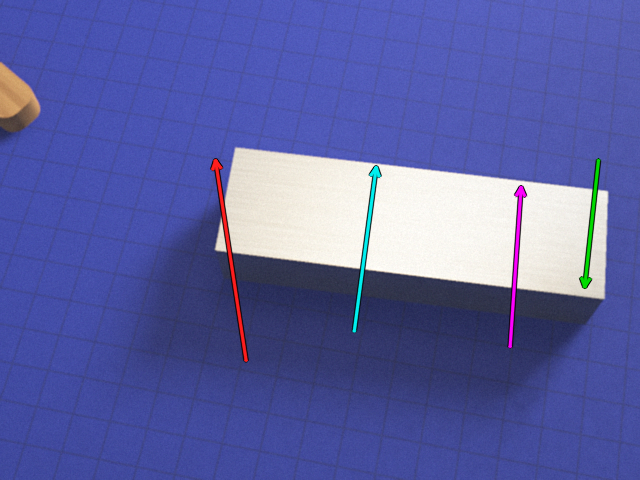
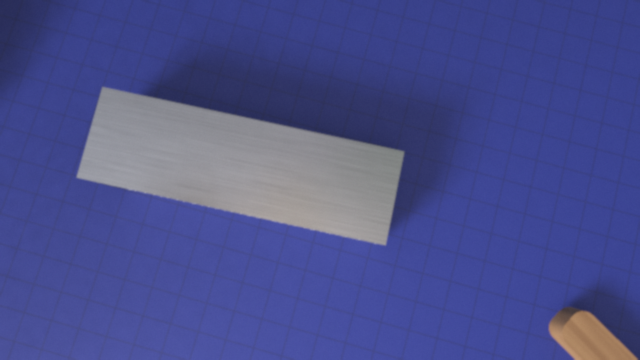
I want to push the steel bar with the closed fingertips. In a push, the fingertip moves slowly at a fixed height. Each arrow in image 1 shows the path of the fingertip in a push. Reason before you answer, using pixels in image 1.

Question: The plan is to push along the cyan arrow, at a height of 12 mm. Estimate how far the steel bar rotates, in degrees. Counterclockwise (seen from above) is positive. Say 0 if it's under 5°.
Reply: Center of mass: (410, 236)
Path: (354, 331) to (376, 167)
Looking along the push, its line passes 16 mm left of the center of mass.
Pushing on the left turns it clockwise.
Answer: -43
